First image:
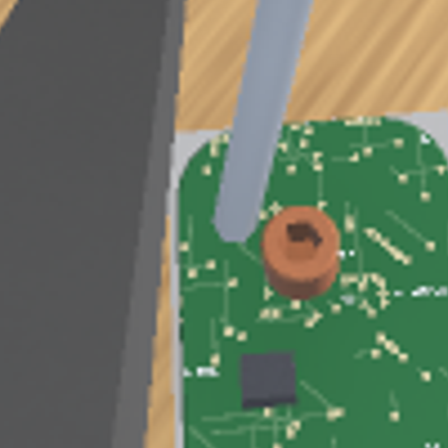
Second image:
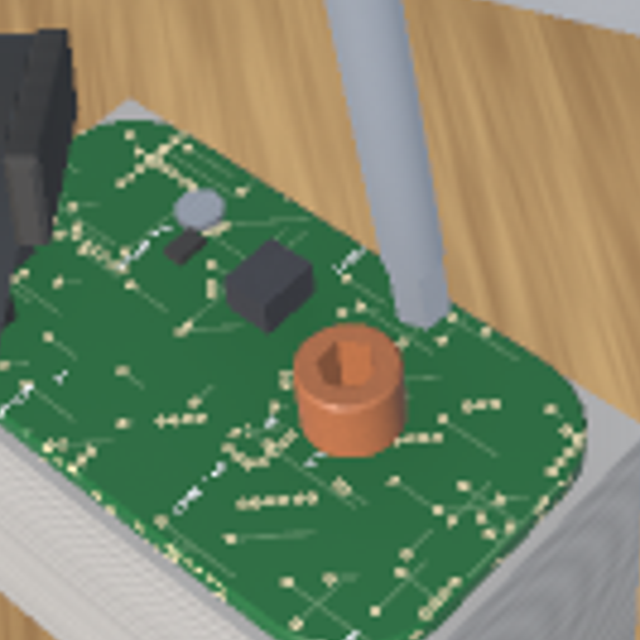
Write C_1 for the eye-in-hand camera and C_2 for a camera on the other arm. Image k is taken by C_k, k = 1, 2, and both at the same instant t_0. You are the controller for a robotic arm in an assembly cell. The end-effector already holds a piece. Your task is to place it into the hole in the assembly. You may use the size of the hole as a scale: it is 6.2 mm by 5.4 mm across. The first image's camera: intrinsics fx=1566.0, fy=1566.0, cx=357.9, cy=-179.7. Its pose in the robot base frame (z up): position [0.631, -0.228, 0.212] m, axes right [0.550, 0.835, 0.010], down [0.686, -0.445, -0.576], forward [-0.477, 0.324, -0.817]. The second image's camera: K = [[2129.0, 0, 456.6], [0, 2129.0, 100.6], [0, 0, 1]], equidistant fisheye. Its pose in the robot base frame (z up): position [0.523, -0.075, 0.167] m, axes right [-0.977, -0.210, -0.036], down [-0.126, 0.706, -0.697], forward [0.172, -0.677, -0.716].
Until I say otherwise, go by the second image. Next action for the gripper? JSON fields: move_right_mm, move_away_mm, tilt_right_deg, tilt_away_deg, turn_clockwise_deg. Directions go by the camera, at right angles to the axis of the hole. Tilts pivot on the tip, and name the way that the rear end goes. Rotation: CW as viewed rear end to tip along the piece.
{"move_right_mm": -7.7, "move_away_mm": -4.4, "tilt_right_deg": 4, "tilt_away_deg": 9, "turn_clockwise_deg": -9}
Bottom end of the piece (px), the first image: (234, 225)
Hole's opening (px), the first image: (299, 241)
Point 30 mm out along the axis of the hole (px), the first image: (294, 152)
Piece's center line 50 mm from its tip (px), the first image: (280, 23)
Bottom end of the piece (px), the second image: (422, 304)
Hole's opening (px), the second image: (347, 364)
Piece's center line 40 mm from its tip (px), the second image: (375, 62)
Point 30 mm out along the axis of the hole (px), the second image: (321, 150)
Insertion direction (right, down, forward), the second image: [0.04, 0.70, 0.72]
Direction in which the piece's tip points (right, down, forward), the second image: [0.08, 0.56, 0.82]
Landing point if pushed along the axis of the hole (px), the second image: (423, 320)
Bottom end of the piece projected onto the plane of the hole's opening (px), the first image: (235, 231)
